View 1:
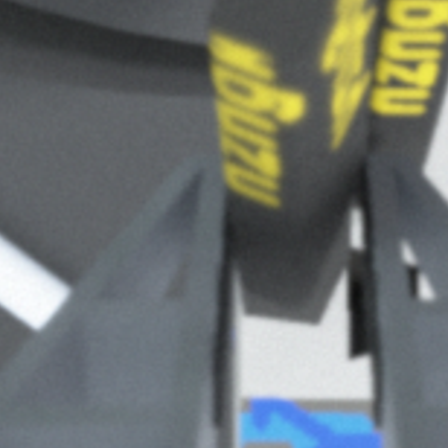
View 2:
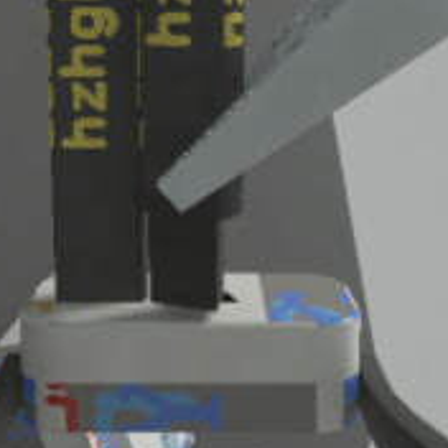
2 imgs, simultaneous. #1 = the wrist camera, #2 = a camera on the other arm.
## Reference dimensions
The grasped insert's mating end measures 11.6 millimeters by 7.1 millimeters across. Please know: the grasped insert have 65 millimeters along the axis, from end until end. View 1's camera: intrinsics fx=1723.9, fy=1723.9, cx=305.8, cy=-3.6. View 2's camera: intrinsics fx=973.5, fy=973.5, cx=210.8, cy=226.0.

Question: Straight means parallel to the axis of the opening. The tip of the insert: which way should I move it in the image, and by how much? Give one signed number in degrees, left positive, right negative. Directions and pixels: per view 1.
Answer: 3°
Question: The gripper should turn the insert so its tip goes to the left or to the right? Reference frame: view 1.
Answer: So the tip goes to the left.
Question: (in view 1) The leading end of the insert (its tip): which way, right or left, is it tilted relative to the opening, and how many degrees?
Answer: Right, 3°
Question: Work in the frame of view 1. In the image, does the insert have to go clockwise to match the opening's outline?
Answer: No.
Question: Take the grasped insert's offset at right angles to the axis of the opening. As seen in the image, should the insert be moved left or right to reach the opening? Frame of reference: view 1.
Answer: Right
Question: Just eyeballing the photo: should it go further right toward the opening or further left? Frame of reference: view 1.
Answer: It should go further right.
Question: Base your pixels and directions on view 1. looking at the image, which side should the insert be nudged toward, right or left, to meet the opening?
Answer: right
